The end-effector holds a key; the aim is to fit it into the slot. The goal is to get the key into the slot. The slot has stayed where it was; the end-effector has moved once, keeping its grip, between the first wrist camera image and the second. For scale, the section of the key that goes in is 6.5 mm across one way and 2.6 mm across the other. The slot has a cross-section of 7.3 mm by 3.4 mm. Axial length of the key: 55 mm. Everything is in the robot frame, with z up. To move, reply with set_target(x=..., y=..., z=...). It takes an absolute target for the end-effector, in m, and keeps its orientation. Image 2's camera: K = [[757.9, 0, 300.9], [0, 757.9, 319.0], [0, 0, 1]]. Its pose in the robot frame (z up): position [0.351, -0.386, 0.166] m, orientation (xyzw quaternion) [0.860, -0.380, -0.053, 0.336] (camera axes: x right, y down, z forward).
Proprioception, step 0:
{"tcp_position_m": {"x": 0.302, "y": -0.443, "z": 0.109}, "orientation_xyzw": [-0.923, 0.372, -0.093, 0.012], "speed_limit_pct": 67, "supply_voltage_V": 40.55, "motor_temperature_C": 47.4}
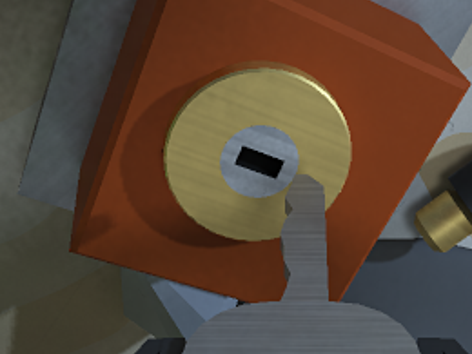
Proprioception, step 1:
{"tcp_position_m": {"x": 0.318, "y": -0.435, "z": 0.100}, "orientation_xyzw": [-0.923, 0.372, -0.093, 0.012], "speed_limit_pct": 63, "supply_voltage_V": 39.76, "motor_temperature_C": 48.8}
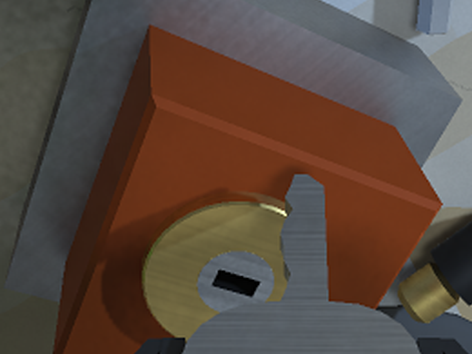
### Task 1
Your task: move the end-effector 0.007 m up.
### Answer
set_target(x=0.318, y=-0.435, z=0.107)
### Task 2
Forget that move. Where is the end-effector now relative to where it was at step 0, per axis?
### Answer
{"x": 0.016, "y": 0.008, "z": -0.009}
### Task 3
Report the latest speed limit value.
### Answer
63%
